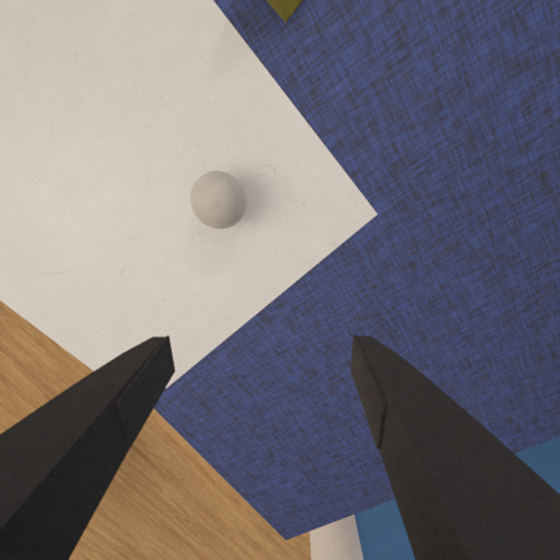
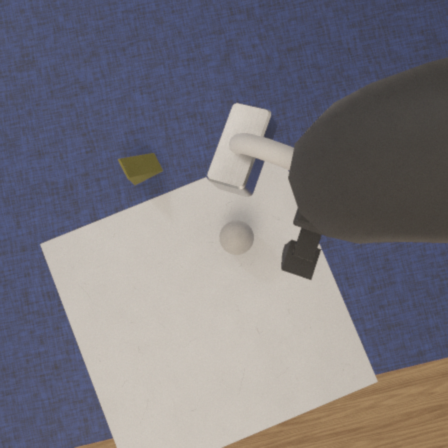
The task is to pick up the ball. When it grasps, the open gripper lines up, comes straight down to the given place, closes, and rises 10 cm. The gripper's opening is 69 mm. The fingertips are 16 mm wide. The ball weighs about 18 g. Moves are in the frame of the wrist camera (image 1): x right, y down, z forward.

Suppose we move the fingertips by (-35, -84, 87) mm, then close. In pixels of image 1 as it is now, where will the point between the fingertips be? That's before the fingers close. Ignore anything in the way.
(220, 200)

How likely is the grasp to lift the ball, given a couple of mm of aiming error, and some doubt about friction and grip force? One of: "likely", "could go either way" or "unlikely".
likely
